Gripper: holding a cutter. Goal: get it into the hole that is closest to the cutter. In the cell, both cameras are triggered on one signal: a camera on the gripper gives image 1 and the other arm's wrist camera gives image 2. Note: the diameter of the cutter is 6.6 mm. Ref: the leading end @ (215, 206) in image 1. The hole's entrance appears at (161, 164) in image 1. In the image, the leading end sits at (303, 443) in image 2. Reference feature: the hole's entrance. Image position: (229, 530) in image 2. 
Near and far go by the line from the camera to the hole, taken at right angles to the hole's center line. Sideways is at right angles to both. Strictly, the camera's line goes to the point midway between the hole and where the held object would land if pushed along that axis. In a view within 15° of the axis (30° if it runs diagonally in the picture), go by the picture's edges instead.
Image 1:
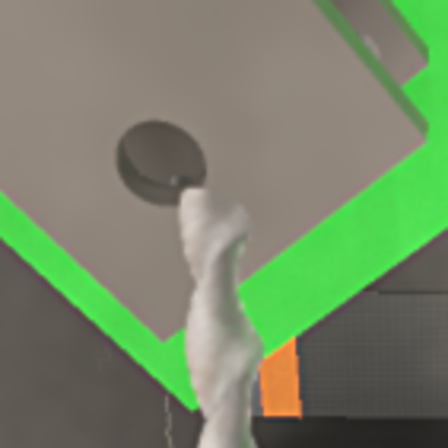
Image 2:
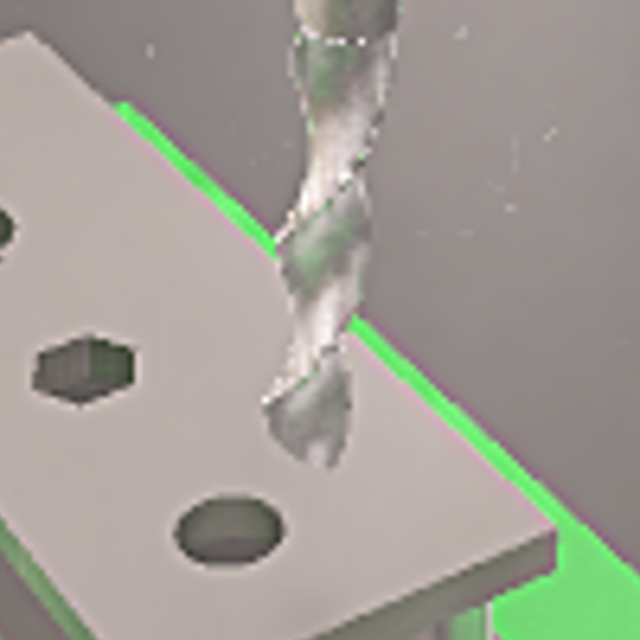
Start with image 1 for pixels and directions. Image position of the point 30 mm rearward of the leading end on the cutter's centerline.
(232, 441)

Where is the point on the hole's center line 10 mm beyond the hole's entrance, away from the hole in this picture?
(145, 214)

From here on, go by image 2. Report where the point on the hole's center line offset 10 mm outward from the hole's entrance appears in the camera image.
(219, 431)

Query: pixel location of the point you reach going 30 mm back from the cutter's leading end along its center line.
(334, 142)

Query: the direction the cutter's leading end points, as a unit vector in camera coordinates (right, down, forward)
[-0.06, 0.54, 0.84]

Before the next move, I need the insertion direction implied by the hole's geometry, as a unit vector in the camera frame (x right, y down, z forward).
[0.06, 0.69, 0.73]

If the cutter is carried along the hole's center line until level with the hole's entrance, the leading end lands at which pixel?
(309, 532)

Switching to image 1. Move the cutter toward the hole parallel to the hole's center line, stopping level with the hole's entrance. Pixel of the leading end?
(226, 162)

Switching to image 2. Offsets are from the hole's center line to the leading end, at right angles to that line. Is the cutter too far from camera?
No

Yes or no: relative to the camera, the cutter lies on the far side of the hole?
No

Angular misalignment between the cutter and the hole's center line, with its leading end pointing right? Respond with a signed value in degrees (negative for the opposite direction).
-6

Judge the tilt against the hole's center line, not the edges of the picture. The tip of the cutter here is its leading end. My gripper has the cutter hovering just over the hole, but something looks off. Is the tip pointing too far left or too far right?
Too far left.

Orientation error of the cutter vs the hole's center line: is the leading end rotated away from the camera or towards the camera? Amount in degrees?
Away, 11°

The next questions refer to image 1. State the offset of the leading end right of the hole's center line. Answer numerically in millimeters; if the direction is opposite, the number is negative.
6
